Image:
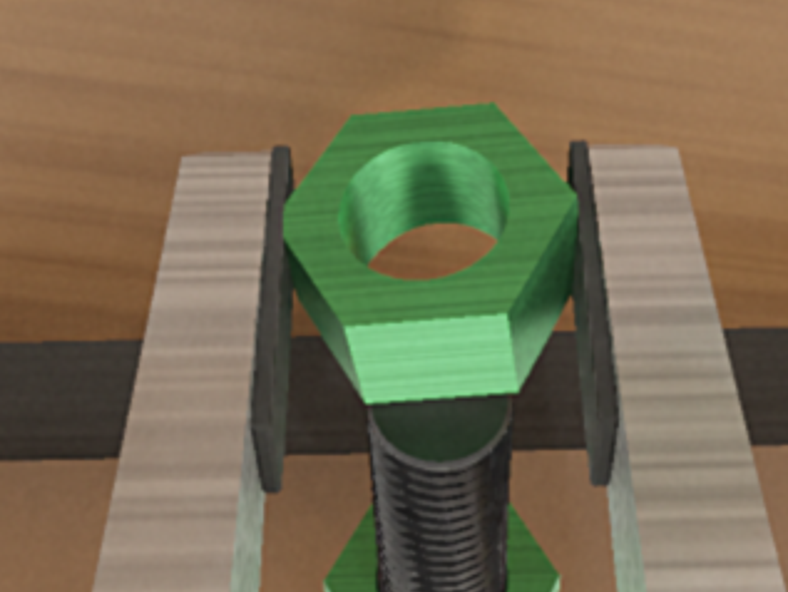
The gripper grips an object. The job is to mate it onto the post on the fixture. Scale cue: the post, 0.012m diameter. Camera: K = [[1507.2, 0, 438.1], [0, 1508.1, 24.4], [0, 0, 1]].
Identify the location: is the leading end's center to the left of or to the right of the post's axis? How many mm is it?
0.1 mm right

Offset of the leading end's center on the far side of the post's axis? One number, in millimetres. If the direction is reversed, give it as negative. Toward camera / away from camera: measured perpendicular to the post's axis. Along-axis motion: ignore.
4.7

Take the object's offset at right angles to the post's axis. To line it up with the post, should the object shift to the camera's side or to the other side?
the camera's side

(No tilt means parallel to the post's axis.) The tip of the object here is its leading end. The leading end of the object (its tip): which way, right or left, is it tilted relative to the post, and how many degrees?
Right, 6.0°

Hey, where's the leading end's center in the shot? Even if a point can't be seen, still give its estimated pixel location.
[439, 288]

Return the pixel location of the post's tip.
[439, 399]

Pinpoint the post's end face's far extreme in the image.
[438, 337]

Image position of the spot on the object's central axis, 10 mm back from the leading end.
[424, 209]

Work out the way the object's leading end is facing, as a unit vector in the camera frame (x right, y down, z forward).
[0.11, 0.70, 0.71]

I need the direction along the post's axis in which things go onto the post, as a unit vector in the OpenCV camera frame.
[0.01, 0.71, 0.71]

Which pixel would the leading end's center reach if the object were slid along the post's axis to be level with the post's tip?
[440, 347]
